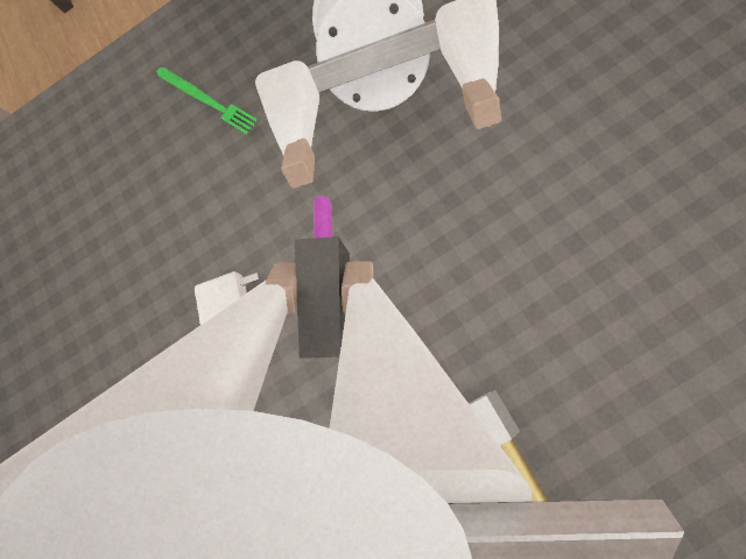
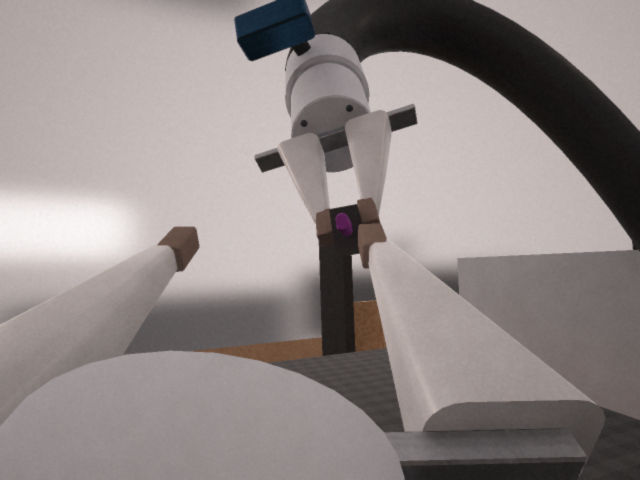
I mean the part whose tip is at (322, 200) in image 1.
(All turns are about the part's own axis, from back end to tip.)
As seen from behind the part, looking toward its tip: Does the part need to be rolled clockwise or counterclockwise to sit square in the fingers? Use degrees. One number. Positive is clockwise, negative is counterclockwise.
5
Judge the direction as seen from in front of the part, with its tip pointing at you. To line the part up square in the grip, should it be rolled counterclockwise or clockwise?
Counterclockwise
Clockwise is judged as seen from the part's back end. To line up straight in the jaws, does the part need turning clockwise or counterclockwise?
Clockwise
